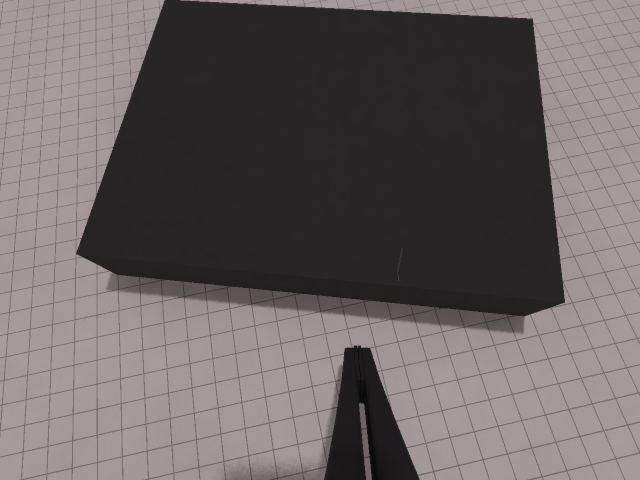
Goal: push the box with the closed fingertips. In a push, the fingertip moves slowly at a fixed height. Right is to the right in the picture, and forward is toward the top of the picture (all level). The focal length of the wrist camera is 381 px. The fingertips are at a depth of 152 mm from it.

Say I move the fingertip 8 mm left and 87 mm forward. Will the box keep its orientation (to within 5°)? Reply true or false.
true
